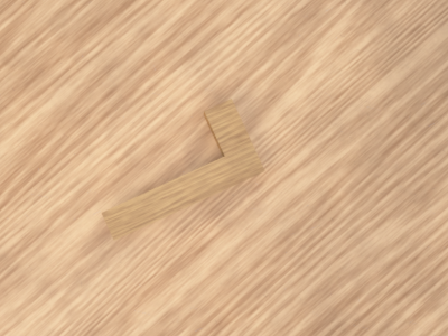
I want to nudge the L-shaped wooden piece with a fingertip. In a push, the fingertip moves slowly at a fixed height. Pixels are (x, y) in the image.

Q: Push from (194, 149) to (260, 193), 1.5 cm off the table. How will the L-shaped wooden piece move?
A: It slides, and turns clockwise by about 35° (seen from above).
